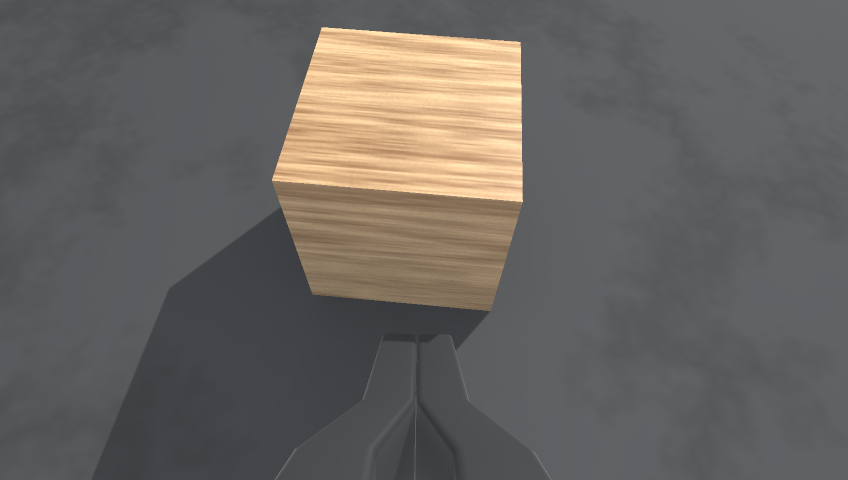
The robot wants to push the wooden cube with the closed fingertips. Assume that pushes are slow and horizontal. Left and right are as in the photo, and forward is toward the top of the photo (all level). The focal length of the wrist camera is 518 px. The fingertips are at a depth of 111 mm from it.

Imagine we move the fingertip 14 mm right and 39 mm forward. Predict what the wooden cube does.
It slides, and turns counterclockwise by about 25° (seen from above).

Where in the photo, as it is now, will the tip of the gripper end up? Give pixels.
(471, 221)

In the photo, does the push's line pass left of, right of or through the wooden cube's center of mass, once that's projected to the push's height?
Right of it
